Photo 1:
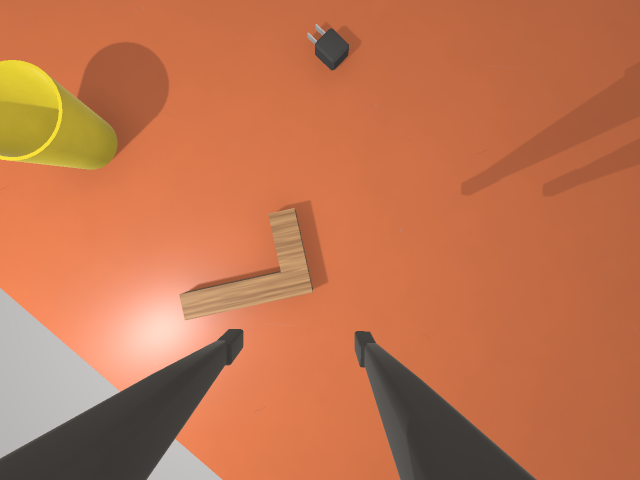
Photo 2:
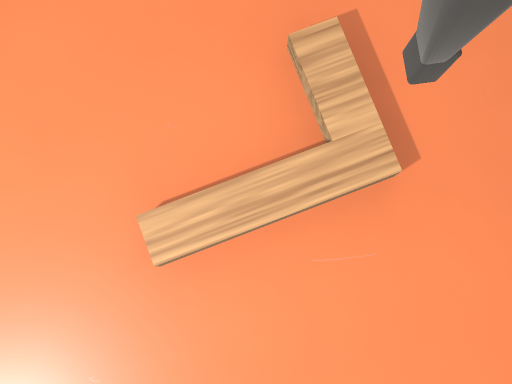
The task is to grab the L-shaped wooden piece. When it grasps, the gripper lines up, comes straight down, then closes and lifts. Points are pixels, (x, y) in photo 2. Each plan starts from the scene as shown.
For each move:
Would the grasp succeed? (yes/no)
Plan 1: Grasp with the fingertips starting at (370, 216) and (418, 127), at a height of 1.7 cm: no
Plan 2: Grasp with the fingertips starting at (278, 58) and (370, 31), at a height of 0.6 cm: yes
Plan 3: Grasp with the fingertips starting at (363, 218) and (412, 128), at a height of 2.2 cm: no
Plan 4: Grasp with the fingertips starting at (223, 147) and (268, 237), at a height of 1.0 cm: yes
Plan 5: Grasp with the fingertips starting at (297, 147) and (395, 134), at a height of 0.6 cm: yes
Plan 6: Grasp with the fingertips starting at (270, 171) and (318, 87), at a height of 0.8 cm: no
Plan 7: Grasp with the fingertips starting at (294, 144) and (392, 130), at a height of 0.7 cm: yes
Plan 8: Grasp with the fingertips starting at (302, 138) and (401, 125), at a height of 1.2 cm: yes
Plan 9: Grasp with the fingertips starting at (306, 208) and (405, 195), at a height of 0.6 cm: no
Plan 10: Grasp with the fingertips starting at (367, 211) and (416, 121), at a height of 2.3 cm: no
